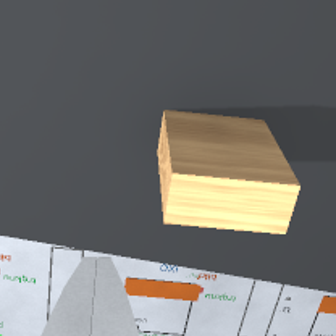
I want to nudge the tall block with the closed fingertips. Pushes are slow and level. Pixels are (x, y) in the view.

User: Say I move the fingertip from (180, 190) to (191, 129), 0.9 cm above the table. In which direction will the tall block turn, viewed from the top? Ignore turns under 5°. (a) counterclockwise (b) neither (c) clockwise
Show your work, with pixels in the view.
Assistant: In the view, it goes mostly up.
The center of mass is at (219, 166). Projected to the push's height, it's at (211, 142).
The push's line passes left of the center of mass.
Pushing up, left of the center of mass, turns it clockwise.
Answer: c
